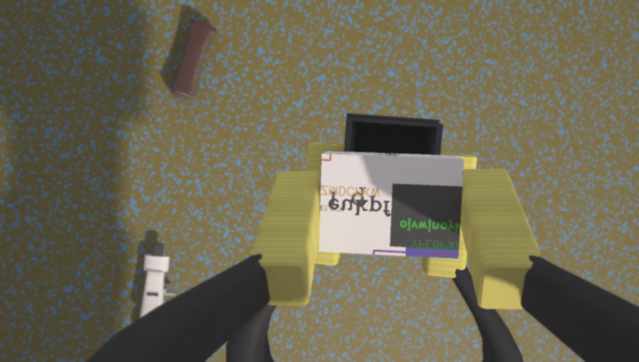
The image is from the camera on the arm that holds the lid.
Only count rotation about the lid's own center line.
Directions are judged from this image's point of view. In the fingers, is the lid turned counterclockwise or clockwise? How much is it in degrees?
3 degrees clockwise

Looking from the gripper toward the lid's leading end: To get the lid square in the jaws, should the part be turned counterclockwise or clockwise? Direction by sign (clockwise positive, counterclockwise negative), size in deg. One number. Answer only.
-3
